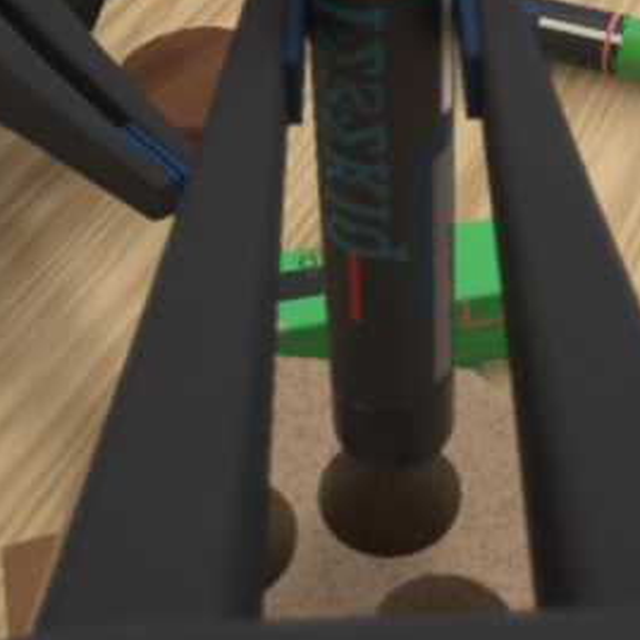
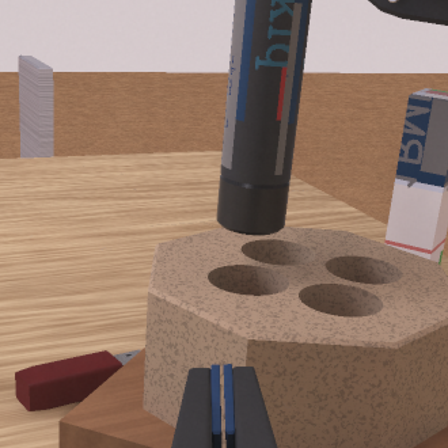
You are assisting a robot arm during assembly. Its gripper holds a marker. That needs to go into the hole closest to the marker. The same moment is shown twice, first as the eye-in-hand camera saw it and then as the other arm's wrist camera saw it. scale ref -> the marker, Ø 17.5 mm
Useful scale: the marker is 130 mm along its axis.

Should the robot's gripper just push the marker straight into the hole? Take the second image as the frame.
Yes. It's lined up and straight, so slide it straight in.
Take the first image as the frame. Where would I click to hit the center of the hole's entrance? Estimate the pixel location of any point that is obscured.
[389, 492]
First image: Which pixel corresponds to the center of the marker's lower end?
[393, 422]
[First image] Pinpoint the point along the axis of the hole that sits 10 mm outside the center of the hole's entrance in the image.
[388, 447]
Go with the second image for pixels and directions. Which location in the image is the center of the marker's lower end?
[250, 225]
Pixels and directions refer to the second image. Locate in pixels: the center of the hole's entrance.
[248, 279]
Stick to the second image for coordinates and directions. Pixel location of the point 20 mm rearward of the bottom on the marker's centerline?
[258, 146]
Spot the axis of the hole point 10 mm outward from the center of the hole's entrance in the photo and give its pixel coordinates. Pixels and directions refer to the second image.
[251, 243]
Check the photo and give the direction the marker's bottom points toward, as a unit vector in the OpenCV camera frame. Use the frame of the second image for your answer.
[-0.09, 0.89, 0.44]
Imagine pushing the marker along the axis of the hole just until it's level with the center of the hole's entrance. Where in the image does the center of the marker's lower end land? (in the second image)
[245, 279]
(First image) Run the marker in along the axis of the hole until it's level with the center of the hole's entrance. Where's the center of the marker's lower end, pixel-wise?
[394, 490]
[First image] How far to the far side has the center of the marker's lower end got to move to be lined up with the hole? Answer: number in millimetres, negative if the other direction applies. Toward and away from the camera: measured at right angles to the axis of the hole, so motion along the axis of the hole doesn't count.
-0.4
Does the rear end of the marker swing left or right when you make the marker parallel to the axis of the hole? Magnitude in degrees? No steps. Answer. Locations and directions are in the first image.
1° right
